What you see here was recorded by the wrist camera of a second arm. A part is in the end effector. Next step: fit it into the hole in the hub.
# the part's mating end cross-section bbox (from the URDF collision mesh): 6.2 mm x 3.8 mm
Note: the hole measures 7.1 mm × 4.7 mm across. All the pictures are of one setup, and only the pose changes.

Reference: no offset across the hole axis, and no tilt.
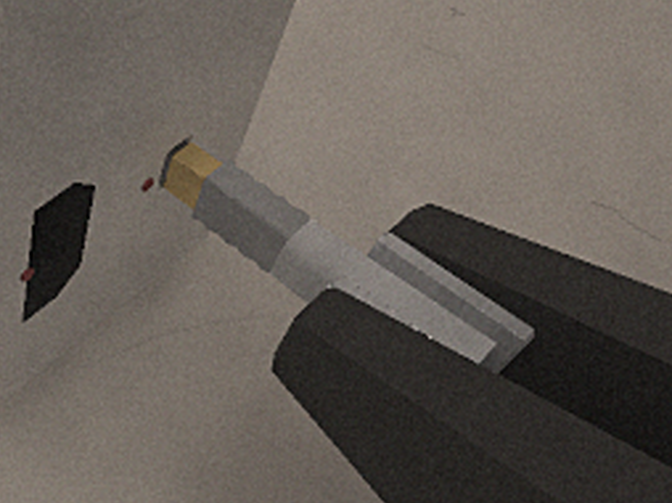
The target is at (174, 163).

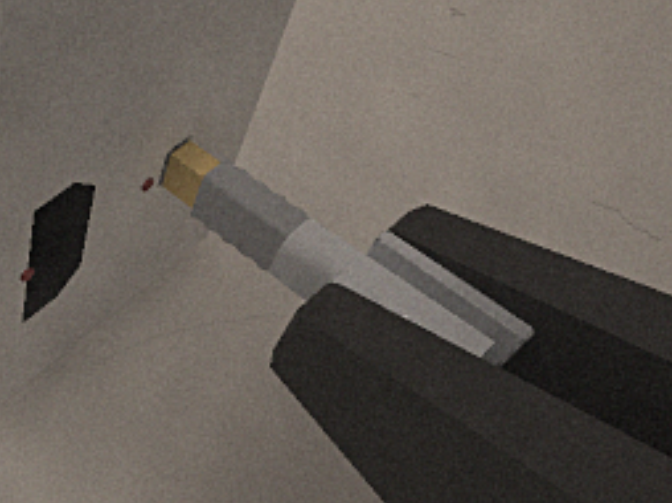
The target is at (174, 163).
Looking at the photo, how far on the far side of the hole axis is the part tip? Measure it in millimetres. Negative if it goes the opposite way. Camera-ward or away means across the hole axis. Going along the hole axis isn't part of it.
-0.1
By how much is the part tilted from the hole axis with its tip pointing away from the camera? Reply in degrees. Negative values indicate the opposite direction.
0
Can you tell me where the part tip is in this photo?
(175, 163)
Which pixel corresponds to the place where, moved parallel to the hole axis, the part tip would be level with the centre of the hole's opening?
(174, 162)

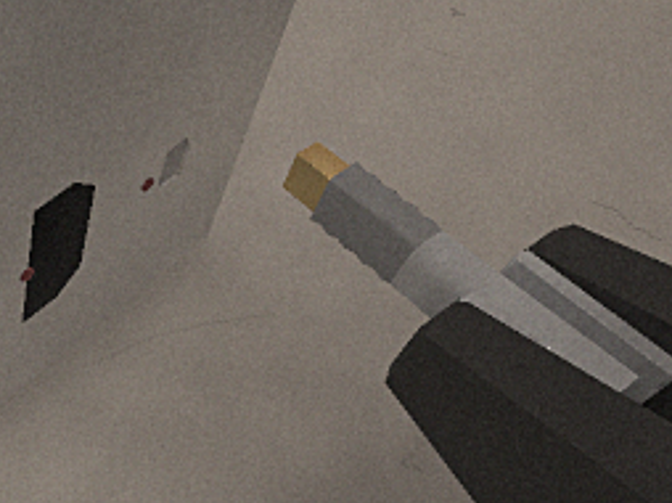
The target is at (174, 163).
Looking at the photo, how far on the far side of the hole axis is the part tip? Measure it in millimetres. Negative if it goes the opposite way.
4.4
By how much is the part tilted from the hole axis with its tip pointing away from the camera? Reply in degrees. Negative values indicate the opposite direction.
5
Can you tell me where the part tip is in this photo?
(299, 164)
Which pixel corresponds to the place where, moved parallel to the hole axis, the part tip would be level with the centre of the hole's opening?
(225, 114)

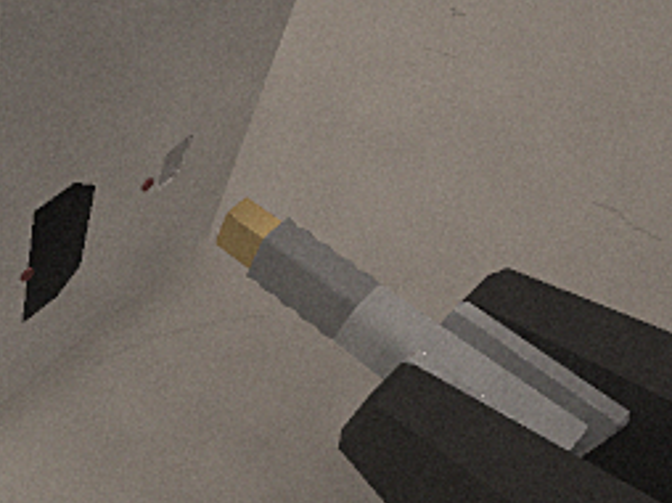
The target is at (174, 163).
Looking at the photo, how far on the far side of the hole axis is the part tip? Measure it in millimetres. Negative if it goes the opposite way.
-3.2
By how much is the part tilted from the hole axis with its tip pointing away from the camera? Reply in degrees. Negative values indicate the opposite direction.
0
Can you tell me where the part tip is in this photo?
(230, 220)
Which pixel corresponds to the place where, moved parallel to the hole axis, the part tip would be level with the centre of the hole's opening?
(159, 168)

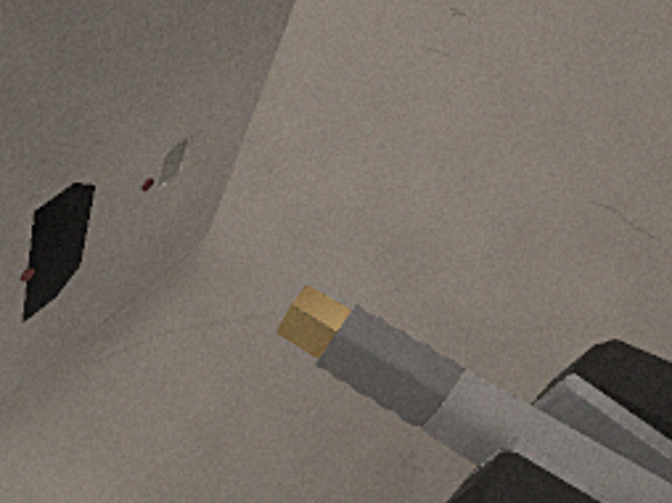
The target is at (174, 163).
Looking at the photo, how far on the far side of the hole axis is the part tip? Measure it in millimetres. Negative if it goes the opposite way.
-4.0
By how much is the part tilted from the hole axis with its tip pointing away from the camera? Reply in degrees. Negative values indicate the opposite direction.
-5
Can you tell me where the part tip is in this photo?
(290, 308)
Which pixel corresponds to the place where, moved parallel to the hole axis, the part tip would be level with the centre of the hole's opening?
(137, 192)
